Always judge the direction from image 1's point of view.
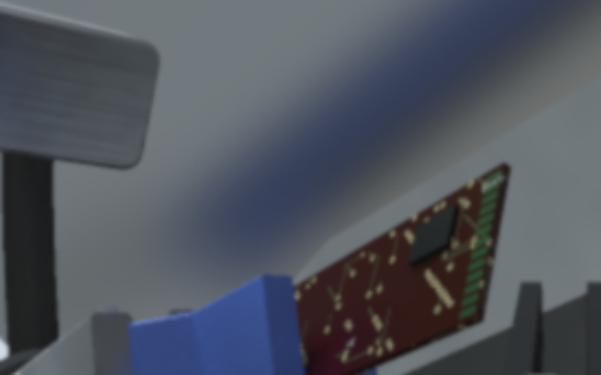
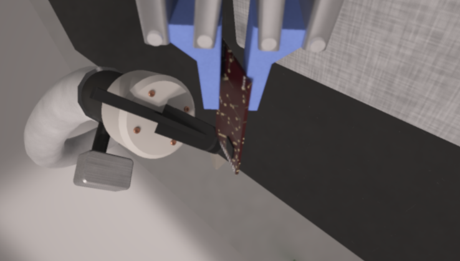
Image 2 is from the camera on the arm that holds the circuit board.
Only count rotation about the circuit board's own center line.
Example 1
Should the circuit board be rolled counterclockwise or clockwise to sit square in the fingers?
counterclockwise

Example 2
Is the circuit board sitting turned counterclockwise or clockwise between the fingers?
clockwise

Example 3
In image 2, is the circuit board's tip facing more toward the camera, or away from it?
away
